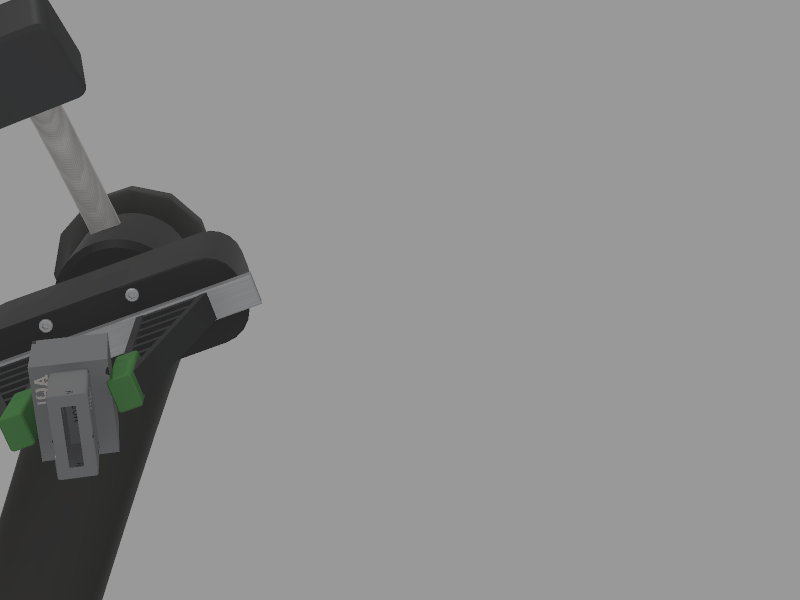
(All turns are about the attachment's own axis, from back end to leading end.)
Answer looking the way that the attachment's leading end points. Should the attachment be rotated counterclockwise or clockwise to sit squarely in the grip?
Clockwise
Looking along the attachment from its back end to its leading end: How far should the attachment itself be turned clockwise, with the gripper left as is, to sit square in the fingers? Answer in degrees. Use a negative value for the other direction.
16
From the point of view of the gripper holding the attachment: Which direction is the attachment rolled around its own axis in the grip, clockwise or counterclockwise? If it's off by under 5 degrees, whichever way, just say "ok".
Counterclockwise
